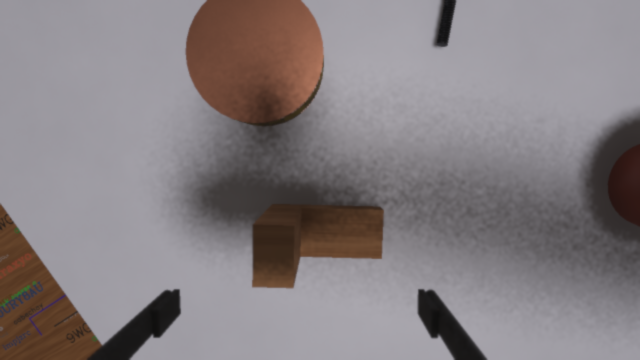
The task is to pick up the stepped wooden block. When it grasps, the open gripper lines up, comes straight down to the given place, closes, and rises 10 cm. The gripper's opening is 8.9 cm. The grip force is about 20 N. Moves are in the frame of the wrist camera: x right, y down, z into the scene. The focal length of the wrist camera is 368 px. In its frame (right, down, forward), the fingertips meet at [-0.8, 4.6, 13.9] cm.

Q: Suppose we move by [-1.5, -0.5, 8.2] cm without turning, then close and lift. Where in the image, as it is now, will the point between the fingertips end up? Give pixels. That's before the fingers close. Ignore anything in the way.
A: [281, 247]

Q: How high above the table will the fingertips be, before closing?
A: 5.1 cm

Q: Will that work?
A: Yes

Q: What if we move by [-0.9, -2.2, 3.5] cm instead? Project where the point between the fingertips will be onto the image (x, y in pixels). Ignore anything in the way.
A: [283, 230]

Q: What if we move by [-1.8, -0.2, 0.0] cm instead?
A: [251, 295]

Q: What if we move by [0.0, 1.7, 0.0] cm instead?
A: [298, 345]

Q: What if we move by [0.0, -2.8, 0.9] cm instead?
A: [299, 224]

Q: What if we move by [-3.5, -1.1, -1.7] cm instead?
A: [188, 285]
